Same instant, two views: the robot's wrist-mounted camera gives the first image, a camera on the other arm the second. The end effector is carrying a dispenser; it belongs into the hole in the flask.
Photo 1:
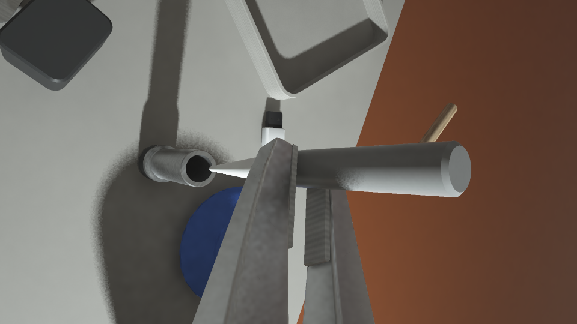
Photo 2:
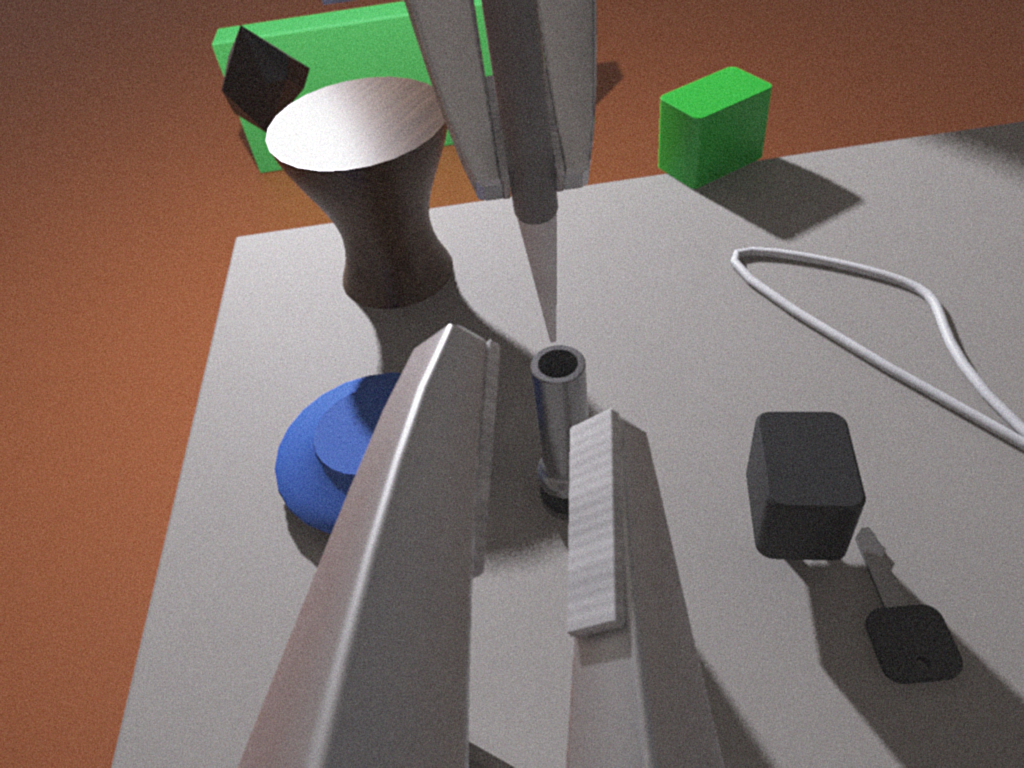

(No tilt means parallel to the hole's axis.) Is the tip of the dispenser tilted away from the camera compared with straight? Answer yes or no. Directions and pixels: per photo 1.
no
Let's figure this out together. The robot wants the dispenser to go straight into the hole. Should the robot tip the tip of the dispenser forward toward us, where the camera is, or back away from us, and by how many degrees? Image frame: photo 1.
Back away from us, 3 degrees.
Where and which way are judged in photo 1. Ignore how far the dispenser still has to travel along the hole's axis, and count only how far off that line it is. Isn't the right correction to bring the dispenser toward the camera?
Yes
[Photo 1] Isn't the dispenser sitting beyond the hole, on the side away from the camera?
Yes
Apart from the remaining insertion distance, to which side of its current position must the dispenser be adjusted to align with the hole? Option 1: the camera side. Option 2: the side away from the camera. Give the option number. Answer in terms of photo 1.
1
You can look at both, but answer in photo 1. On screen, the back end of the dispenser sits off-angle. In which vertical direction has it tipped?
Up
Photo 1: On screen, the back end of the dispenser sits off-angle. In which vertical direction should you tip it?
Down
